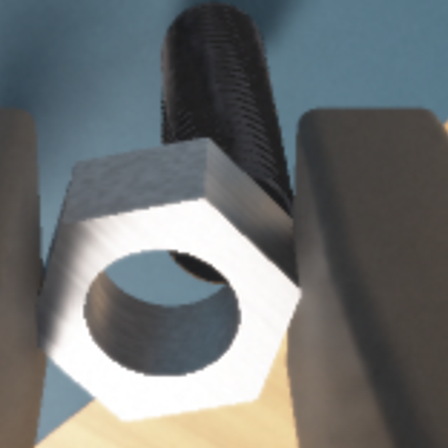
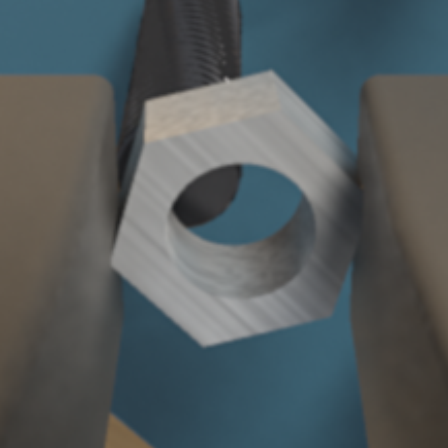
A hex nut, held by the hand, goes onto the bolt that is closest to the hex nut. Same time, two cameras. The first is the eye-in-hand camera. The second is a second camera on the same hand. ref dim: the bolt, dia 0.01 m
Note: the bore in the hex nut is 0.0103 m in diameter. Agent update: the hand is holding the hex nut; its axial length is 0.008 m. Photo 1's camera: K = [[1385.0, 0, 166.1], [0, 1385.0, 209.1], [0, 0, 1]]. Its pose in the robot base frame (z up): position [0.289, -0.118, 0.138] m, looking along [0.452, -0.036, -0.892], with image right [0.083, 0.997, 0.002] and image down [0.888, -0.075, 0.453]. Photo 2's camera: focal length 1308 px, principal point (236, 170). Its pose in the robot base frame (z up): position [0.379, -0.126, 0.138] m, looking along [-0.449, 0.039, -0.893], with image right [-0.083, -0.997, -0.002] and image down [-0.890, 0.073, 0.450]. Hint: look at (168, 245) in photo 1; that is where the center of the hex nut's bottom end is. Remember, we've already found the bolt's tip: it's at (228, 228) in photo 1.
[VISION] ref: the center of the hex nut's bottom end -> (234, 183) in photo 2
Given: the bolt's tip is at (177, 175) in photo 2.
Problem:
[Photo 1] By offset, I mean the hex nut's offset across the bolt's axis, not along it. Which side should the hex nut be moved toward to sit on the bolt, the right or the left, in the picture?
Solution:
right

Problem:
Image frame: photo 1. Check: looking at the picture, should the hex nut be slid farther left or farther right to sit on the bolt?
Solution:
Farther right

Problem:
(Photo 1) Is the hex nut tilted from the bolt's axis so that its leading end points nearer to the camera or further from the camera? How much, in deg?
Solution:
3.8° nearer

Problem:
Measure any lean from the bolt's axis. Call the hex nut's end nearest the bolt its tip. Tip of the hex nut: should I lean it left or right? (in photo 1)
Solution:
Left.
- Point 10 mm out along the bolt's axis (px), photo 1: (235, 300)
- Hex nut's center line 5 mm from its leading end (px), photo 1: (165, 285)
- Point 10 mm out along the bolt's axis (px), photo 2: (171, 241)
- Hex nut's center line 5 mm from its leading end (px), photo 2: (238, 211)
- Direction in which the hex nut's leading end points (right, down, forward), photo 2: [-0.05, -0.39, 0.92]
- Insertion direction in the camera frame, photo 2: [0.00, -0.45, 0.89]
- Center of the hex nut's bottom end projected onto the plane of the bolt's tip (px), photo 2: (234, 171)
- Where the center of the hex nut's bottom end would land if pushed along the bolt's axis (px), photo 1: (168, 232)

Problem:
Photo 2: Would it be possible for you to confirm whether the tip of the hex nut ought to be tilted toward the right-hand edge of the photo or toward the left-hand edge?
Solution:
It ought to be tilted toward the right-hand edge.

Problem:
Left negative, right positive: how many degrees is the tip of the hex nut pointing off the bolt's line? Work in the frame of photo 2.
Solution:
-2.9°
